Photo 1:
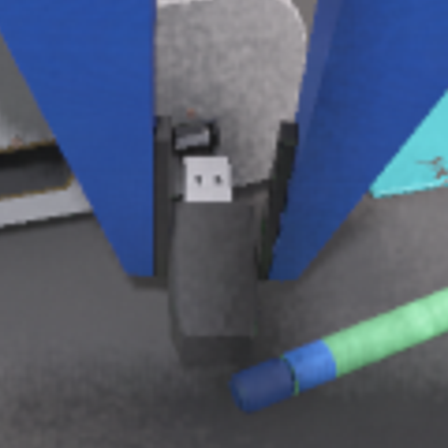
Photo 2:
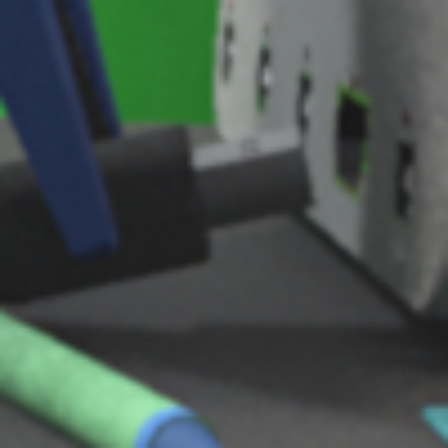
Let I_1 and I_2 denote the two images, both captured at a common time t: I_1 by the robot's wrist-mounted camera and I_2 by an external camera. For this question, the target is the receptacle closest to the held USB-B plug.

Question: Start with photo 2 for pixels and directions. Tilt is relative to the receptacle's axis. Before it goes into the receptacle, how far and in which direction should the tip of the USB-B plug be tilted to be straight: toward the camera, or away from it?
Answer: 11° away from the camera
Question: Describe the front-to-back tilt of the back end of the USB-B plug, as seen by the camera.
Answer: Leaning away from the camera
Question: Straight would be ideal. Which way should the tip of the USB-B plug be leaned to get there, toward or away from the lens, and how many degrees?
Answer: Away from the lens, 11°
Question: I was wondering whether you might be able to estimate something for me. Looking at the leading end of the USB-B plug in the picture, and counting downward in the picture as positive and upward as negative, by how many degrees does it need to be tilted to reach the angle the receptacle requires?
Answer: +16°
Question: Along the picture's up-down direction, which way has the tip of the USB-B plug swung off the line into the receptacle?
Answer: Upward
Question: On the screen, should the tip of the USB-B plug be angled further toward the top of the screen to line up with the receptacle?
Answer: No
